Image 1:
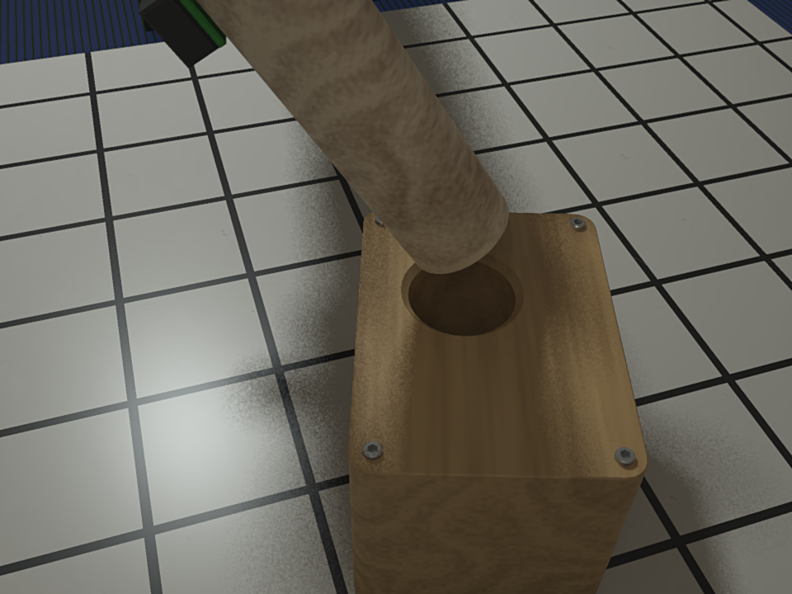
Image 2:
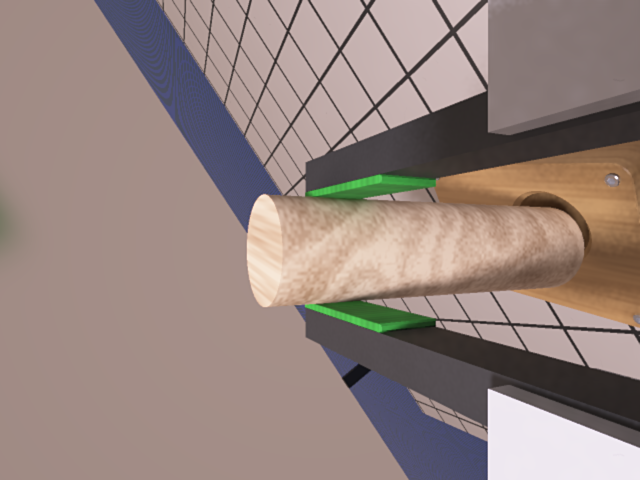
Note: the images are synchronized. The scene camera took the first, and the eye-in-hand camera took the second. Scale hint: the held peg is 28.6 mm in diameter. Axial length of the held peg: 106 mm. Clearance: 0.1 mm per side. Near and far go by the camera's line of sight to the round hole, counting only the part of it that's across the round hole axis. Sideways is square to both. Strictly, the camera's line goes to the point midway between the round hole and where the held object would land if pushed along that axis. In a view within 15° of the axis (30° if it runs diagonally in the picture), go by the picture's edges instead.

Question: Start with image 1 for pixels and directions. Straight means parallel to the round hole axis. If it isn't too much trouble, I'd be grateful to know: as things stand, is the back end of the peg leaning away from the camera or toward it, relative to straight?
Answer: Toward

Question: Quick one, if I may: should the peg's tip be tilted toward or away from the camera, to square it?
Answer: Toward

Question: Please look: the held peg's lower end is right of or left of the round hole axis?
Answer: left

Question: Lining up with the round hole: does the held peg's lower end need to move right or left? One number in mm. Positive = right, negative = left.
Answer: 2.4

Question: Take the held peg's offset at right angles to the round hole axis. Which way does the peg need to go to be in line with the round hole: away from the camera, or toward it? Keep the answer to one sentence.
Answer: It needs to go toward the camera.

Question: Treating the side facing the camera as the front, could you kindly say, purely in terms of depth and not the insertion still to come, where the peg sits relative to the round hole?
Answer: Behind it

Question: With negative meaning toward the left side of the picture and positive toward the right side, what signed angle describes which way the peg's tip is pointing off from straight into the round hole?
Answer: +31°
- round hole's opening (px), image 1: (462, 290)
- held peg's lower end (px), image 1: (459, 230)
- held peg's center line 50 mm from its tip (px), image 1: (354, 90)
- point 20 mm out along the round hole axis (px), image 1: (468, 234)
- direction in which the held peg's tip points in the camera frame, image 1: [0.52, 0.57, 0.64]
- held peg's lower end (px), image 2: (545, 247)
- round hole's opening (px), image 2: (548, 228)
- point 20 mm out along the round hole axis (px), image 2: (515, 256)
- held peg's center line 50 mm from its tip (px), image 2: (435, 248)
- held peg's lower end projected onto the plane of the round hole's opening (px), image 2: (568, 227)
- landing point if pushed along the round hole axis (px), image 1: (455, 268)

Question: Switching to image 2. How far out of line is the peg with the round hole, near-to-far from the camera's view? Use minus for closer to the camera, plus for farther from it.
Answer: -7.4 mm

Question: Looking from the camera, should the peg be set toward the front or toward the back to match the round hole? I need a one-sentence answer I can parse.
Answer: It should be set toward the back.
